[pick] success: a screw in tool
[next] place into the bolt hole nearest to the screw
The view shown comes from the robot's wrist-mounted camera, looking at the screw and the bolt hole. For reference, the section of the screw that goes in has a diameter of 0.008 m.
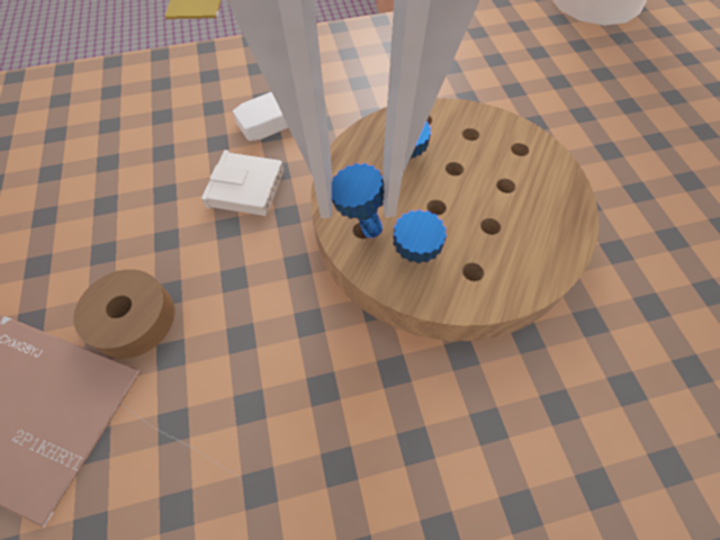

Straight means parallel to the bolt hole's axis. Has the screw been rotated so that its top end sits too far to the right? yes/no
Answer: no
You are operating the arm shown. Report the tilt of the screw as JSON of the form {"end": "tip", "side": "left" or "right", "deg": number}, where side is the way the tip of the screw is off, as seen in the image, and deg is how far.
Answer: {"end": "tip", "side": "right", "deg": 14}
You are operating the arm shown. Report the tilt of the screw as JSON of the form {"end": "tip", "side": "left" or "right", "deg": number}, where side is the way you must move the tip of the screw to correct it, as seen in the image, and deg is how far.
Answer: {"end": "tip", "side": "left", "deg": 14}
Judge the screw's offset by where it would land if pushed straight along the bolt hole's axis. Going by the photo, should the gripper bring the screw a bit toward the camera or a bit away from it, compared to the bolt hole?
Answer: A bit away from the camera, 1.3 mm.
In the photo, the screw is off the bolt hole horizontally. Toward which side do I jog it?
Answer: The left side
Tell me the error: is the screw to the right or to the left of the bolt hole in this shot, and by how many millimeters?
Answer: To the right, 4.3 millimeters
